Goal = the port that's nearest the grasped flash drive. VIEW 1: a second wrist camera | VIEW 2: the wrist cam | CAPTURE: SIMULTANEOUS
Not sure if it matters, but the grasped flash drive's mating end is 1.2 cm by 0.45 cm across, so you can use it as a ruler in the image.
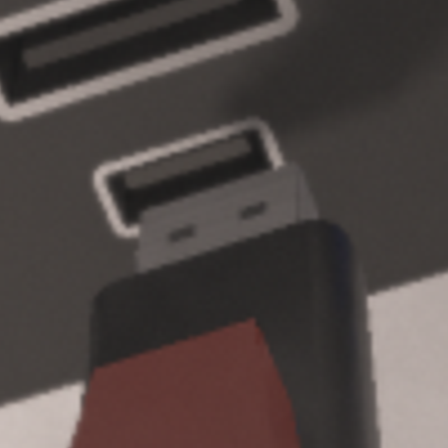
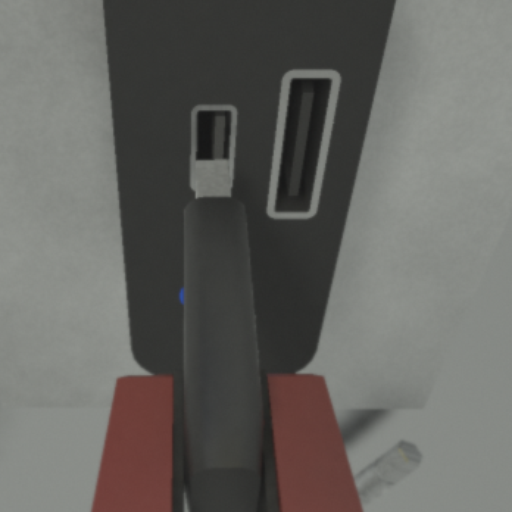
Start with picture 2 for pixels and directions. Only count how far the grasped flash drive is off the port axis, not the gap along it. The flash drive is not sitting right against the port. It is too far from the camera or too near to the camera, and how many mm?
Too far from the camera, by 3 mm.
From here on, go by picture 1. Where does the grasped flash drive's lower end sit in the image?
(228, 211)
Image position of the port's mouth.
(190, 178)
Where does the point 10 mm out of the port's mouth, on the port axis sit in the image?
(187, 242)
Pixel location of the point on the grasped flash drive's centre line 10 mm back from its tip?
(228, 279)
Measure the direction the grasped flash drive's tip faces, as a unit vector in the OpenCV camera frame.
[0.00, -0.49, 0.87]
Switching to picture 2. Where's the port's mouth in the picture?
(212, 150)
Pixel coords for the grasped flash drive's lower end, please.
(211, 196)
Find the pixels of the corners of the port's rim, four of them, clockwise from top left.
(196, 110), (232, 110), (227, 187), (195, 187)
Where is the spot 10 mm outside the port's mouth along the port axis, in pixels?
(214, 193)
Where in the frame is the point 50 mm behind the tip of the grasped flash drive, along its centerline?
(223, 506)
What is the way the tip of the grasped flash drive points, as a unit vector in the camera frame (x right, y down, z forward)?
[0.00, -0.80, 0.60]
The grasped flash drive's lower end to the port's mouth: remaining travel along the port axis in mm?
7 mm
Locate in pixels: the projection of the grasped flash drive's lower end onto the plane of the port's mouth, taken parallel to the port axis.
(210, 168)
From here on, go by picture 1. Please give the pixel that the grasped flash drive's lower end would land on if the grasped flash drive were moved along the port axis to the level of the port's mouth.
(229, 169)
